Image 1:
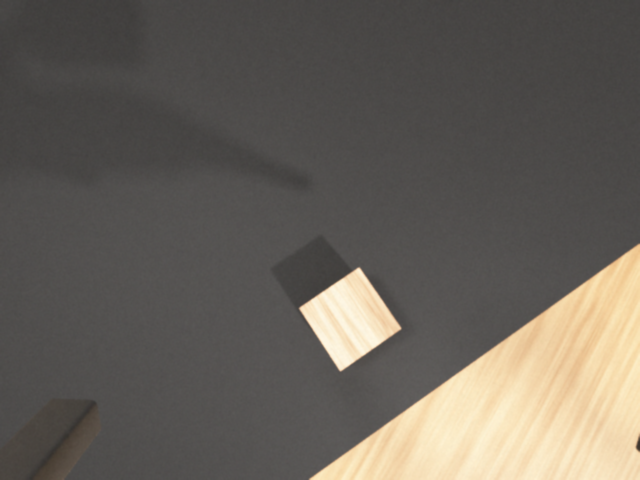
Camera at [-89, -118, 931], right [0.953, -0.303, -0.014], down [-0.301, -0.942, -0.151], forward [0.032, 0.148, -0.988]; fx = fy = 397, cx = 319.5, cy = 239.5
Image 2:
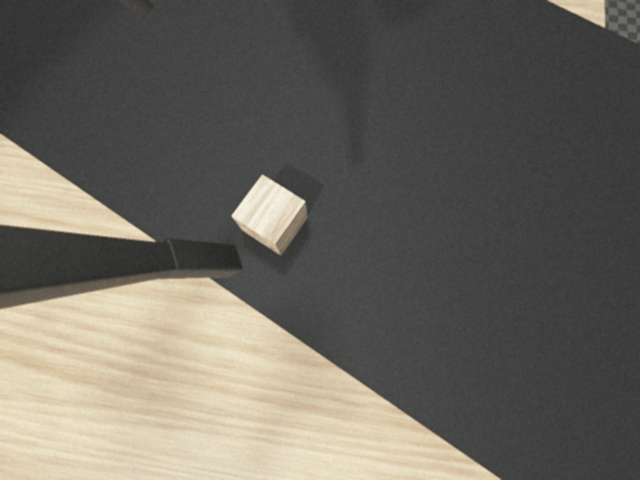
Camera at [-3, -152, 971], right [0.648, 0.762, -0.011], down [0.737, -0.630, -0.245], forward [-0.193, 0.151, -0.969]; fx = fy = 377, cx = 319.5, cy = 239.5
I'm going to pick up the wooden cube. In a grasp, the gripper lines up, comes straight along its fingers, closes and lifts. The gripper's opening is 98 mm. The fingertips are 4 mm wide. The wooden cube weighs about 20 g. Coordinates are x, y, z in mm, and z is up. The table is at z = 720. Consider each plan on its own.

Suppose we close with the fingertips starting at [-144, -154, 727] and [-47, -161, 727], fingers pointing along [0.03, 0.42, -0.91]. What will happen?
The fingers miss it, and close on air.

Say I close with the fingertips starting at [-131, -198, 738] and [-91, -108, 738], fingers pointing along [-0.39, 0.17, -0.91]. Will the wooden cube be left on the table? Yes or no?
Yes

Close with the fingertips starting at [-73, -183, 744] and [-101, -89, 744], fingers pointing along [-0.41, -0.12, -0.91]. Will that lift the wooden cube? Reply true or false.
true

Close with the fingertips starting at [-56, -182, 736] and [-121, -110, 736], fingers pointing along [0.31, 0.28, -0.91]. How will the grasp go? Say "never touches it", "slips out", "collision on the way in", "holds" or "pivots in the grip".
slips out

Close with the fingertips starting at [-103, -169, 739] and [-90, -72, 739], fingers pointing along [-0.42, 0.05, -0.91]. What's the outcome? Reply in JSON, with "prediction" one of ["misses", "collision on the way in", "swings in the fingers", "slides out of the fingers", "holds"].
{"prediction": "holds"}

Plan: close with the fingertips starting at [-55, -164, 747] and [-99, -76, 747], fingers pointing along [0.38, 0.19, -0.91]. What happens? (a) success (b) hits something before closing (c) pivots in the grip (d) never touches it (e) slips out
a

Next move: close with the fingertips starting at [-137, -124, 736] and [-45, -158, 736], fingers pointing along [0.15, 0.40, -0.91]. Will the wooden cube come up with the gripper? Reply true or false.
false

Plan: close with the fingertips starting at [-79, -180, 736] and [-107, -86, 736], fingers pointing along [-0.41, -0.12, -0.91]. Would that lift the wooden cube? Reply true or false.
true

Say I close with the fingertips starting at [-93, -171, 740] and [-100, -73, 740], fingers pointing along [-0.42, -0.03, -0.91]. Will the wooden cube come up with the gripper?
Yes.
